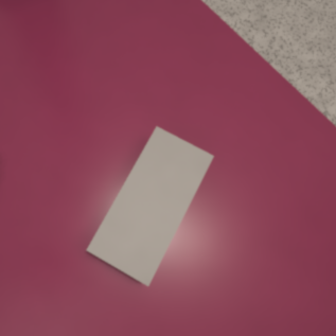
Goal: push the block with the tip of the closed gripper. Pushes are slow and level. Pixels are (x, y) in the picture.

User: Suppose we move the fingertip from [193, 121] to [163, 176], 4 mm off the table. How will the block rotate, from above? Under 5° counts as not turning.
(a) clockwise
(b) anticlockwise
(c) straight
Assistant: c
